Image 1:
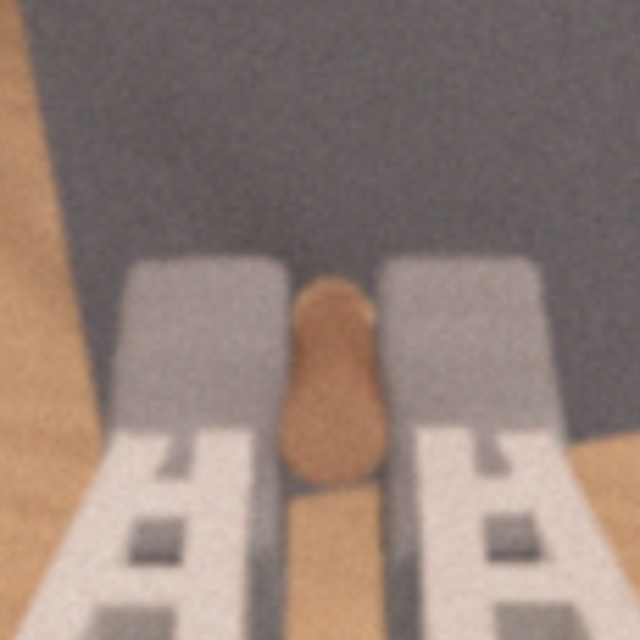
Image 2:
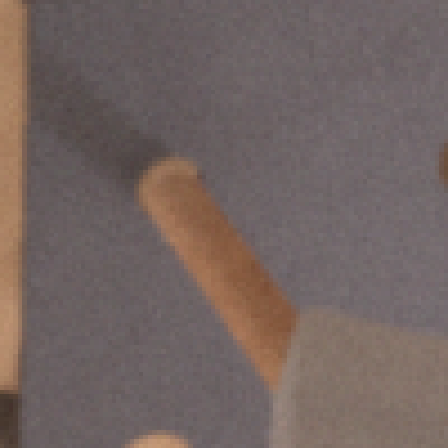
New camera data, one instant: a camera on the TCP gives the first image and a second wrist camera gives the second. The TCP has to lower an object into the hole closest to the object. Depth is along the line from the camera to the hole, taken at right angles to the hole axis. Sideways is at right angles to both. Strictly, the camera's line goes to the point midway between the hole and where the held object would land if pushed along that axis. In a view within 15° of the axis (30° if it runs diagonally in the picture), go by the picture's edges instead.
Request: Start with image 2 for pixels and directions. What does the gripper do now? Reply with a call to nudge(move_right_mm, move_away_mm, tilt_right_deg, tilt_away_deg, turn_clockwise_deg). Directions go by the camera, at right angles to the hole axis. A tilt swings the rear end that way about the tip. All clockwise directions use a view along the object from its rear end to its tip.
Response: nudge(0.1, -0.1, 0, 0, 0)
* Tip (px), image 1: [333, 321]
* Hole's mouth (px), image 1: [332, 319]
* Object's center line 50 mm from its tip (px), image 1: [333, 388]
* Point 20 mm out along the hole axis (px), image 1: [332, 341]
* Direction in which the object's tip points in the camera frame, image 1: [-0.02, -0.03, 1.00]
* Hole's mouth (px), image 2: [170, 189]
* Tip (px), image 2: [175, 198]
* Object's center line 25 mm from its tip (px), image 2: [268, 327]
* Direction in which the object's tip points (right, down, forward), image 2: [-0.43, -0.51, 0.75]
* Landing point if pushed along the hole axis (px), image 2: [170, 190]
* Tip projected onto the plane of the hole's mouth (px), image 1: [333, 319]
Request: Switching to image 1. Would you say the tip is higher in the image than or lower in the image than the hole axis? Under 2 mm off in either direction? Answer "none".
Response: none
